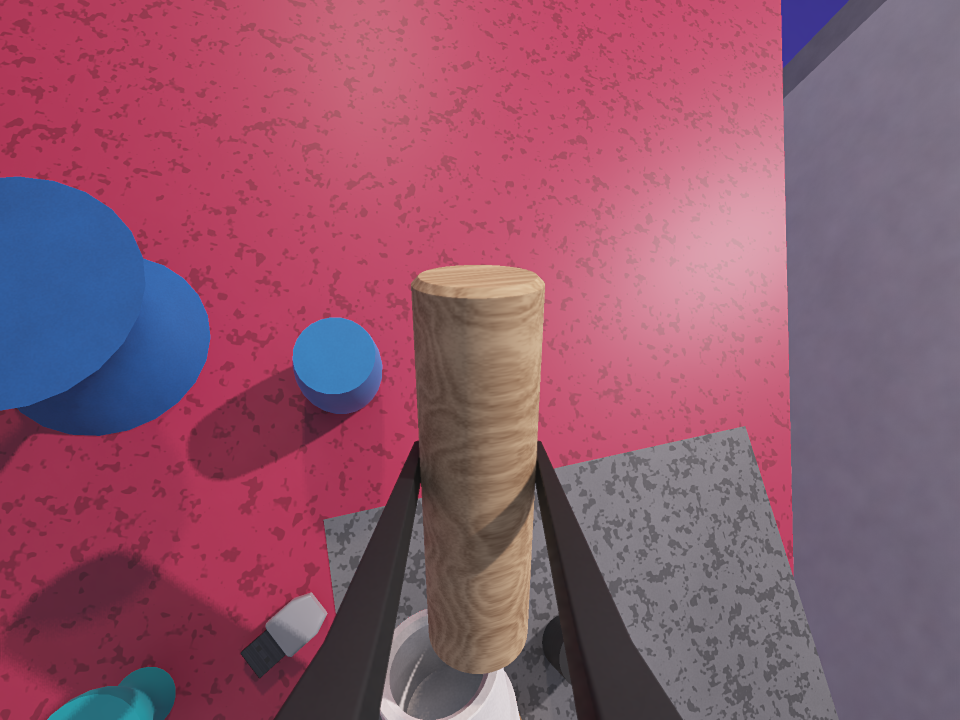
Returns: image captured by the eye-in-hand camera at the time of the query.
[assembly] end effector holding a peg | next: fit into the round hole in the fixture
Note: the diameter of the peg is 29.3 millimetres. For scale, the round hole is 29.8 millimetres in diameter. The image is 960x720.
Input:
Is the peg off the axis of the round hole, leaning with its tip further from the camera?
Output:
No
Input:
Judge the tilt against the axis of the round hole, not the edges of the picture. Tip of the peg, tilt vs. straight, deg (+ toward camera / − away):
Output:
1.9°
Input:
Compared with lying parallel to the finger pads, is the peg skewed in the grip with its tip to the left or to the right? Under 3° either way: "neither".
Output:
neither
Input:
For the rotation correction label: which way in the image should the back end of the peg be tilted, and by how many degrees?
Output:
Left, 9.6°
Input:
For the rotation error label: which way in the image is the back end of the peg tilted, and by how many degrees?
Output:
Right, 9.6°
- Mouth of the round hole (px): (436, 662)
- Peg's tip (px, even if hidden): (478, 630)
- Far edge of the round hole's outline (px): (426, 620)
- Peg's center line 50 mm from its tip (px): (478, 490)
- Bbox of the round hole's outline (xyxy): [387, 617, 483, 716]
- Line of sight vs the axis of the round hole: 34.6°
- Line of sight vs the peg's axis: 39.5°
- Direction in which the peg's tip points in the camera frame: [0.00, 0.93, 0.36]
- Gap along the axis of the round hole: 10.5 mm
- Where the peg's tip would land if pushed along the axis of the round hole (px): (483, 652)
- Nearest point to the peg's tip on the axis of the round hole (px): (429, 640)
